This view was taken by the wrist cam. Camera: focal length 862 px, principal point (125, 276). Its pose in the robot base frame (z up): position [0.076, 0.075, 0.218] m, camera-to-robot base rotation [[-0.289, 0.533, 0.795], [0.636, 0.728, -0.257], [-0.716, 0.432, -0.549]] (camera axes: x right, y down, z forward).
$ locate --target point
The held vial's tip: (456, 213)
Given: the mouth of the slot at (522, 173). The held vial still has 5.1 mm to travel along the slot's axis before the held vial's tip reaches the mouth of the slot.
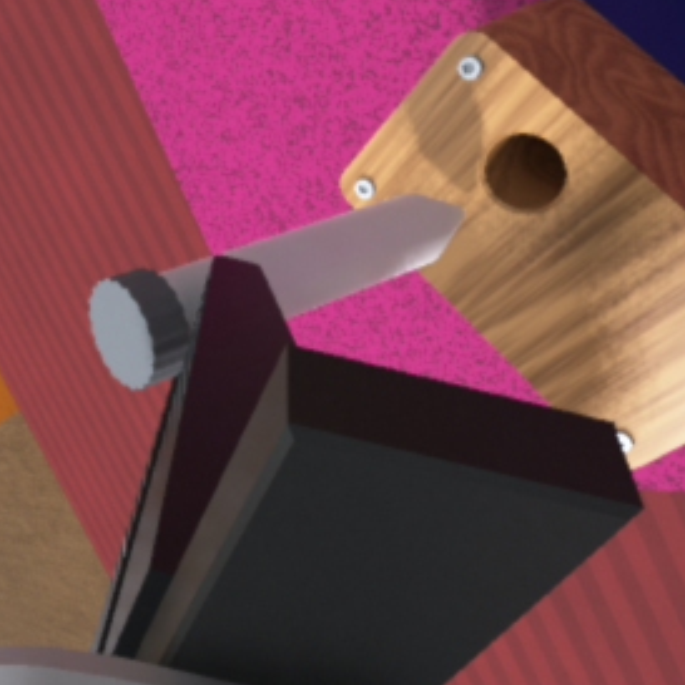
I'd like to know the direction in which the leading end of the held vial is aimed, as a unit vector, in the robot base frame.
[0.01, 0.21, -0.98]

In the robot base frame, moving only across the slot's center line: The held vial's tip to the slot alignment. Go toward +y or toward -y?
+y

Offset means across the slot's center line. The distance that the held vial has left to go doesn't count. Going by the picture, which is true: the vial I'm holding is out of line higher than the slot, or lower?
lower

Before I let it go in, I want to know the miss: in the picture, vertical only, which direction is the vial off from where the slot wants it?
Down

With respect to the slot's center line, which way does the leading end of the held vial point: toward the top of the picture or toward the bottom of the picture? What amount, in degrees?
Down, 1°

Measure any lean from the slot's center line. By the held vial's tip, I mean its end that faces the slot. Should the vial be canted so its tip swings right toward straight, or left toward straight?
Left

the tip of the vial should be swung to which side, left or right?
left

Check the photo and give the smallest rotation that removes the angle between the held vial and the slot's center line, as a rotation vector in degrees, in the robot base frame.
[-12, -5, -1]

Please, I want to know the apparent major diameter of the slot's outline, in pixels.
83 px

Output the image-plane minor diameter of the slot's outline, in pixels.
76 px

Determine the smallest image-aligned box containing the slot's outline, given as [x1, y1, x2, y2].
[483, 134, 564, 211]

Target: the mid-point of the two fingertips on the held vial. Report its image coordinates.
(221, 298)

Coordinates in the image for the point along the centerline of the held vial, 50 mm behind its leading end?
(245, 289)

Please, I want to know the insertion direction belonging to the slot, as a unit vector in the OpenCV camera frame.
[0.68, -0.37, 0.63]

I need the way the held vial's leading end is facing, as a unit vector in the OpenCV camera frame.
[0.83, -0.26, 0.50]

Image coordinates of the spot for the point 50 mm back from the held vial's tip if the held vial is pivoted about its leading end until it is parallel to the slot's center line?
(303, 328)

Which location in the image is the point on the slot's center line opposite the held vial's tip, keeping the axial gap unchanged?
(511, 182)

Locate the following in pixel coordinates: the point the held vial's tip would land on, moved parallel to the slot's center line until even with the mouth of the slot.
(469, 204)

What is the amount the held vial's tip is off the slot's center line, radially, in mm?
11.6 mm
